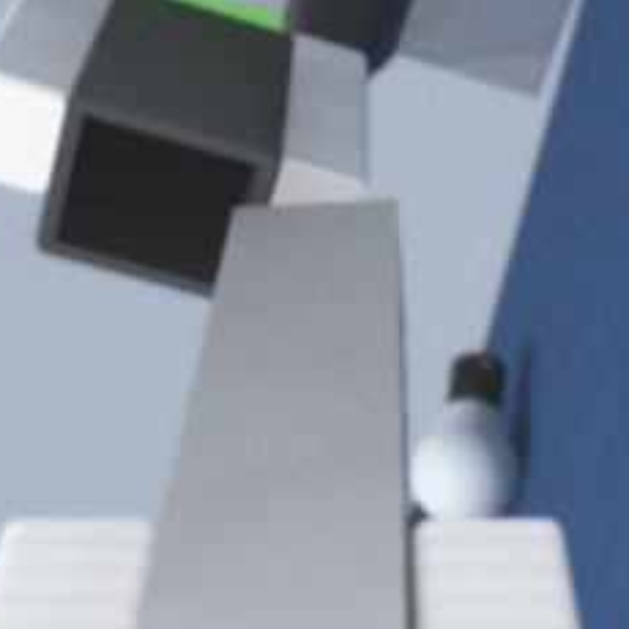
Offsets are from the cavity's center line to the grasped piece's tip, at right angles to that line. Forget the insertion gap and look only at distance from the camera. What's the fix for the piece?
Move it toward the camera.
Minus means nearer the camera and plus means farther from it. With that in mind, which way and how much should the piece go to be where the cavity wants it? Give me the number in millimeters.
-3 mm
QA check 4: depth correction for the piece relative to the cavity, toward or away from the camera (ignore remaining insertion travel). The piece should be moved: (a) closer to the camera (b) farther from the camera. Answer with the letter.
a
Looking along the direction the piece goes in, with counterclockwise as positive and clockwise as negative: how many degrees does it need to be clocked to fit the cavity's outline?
-21°
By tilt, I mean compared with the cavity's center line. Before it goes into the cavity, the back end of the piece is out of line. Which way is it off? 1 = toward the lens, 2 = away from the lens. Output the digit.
1
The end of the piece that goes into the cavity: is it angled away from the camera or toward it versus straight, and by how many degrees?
Away from the camera, 4°
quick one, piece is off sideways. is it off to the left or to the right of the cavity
to the right
